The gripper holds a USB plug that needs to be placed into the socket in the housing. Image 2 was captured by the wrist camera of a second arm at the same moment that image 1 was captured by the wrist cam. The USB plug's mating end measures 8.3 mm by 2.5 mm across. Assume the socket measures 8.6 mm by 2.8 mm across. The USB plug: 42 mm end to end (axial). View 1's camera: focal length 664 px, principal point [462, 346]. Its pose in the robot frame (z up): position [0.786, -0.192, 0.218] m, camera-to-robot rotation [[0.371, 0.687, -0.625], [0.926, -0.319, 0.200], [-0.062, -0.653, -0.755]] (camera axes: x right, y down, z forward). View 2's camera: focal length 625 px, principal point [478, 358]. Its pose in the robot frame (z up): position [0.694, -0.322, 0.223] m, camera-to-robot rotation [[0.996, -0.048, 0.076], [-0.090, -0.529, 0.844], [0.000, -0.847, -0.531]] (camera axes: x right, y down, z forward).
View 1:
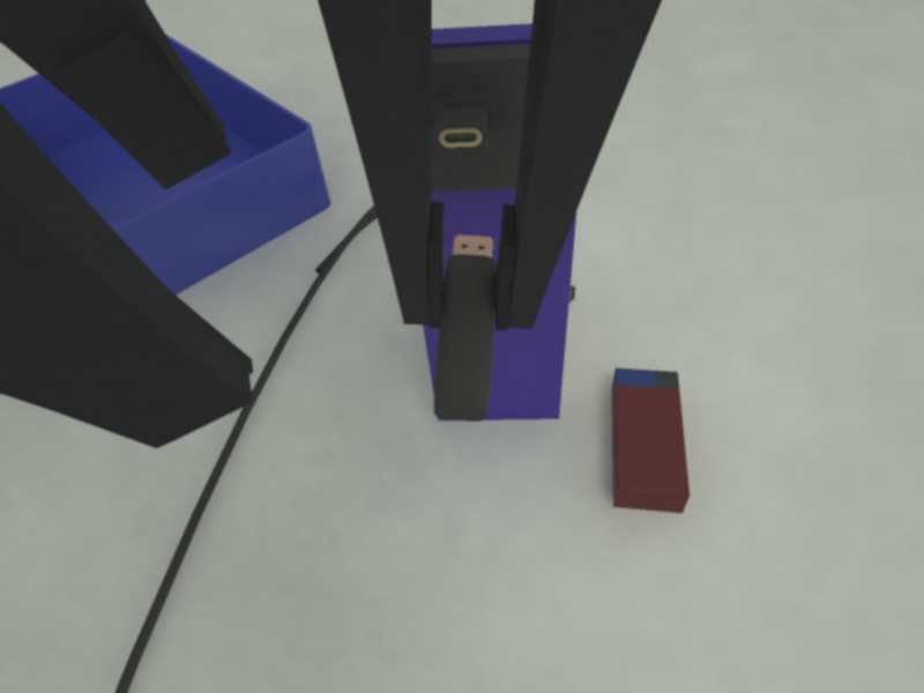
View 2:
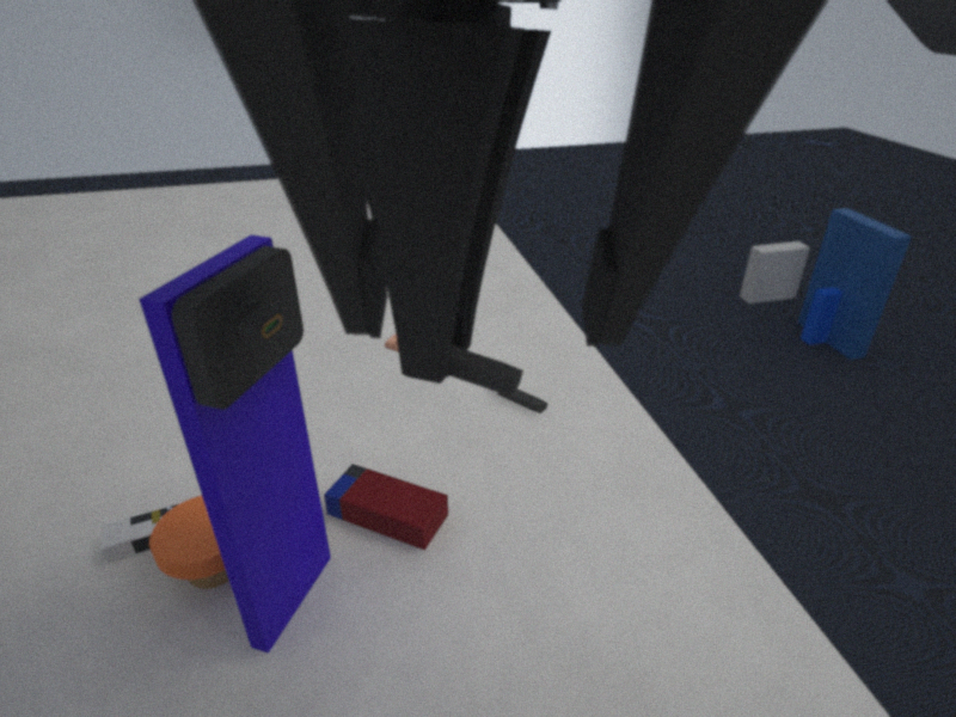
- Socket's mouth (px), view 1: [460, 137]
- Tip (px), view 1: [473, 239]
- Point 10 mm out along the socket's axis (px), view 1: [459, 160]
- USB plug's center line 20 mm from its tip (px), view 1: [467, 314]
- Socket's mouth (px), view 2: [272, 326]
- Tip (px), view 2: [390, 340]
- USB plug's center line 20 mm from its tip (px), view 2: [449, 359]
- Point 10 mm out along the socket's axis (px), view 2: [299, 330]
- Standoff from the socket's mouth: 0.0397 m
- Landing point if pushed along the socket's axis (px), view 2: [279, 321]
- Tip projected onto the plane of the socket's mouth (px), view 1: [475, 137]
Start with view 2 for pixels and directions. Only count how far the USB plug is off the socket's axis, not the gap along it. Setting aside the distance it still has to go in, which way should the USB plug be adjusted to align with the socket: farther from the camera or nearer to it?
Nearer
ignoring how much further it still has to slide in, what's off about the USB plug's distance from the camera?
it's too far
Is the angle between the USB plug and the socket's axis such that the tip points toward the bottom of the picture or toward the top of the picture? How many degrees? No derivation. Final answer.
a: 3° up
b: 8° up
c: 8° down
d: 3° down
b
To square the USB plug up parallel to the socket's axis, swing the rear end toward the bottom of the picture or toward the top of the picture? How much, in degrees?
8° up
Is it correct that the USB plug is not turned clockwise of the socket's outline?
No
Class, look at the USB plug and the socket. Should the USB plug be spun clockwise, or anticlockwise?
anticlockwise
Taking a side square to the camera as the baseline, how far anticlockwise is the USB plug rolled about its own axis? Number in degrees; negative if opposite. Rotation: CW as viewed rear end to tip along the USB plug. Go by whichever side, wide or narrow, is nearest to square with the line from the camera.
31
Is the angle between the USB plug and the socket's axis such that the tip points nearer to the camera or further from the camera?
Nearer
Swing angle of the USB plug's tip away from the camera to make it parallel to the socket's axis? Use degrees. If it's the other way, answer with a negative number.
2
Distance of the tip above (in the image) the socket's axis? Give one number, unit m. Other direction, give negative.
0.0020
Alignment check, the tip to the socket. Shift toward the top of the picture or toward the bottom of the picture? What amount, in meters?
0.0020 m down
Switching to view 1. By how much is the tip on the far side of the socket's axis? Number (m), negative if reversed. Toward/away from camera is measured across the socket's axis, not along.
-0.0002
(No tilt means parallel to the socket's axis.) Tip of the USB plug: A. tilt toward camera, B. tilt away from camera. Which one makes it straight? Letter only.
B
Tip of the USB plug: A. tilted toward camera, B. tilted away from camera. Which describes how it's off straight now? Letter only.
A
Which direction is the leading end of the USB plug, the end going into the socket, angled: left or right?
right
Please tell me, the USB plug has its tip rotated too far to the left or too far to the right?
Too far to the right.
